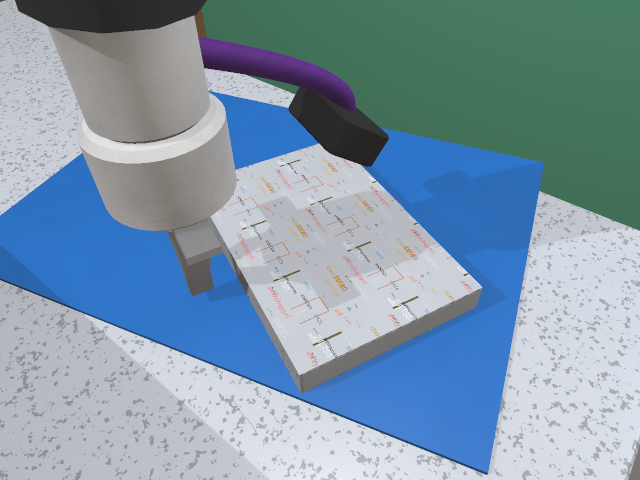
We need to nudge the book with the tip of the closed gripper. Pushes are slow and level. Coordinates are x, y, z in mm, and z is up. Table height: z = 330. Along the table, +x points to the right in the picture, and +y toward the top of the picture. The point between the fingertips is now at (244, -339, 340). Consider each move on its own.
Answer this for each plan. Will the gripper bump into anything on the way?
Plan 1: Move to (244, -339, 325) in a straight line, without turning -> Yes.
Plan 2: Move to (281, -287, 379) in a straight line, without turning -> No.
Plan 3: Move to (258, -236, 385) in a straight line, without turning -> No.
